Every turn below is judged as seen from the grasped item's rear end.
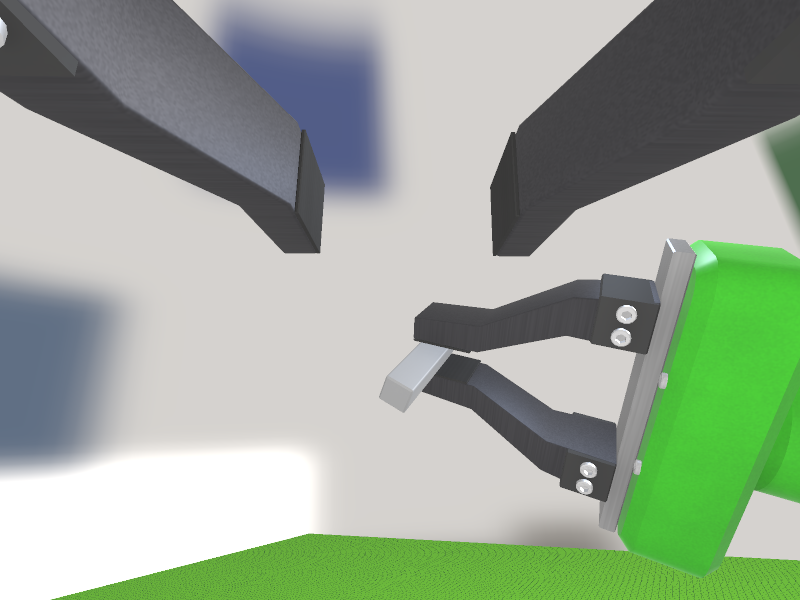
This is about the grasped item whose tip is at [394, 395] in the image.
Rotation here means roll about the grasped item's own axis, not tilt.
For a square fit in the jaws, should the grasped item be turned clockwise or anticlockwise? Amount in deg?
clockwise, 18 degrees
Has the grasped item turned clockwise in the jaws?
no
